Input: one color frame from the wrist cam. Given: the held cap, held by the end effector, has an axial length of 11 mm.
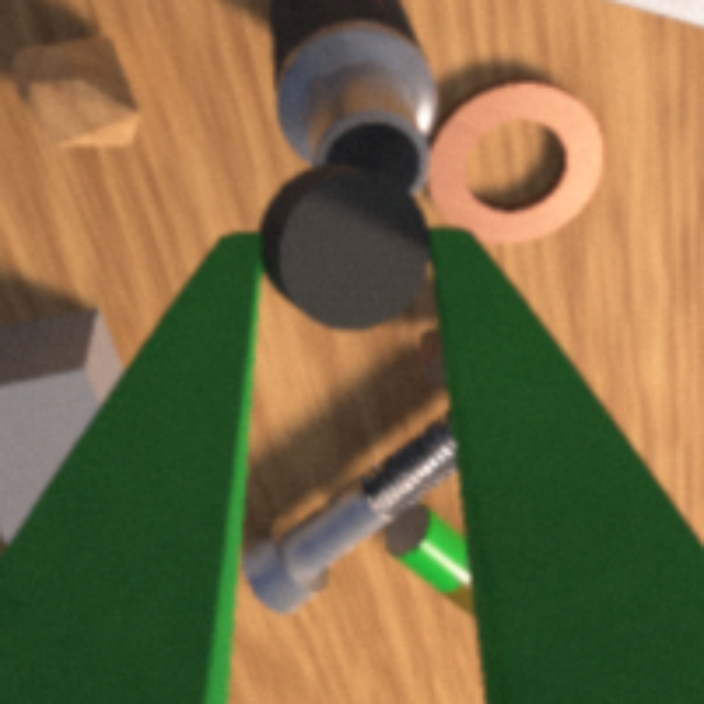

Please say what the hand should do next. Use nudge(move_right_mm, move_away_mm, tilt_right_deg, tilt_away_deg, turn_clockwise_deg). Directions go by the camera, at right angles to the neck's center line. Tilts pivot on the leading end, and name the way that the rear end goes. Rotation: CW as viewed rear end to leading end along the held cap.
nudge(8.3, -3.4, -19, 18, 0)
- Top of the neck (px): (372, 166)
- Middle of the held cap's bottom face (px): (330, 238)
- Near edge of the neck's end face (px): (363, 112)
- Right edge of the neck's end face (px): (430, 155)
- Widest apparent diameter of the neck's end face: 119 px
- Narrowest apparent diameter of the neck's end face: 105 px
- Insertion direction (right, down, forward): [-0.14, -0.48, 0.87]
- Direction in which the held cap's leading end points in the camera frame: [-0.40, -0.12, 0.91]
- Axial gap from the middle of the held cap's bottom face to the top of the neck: 13.3 mm
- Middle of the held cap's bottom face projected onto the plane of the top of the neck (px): (323, 194)
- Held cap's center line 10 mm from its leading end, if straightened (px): (335, 276)
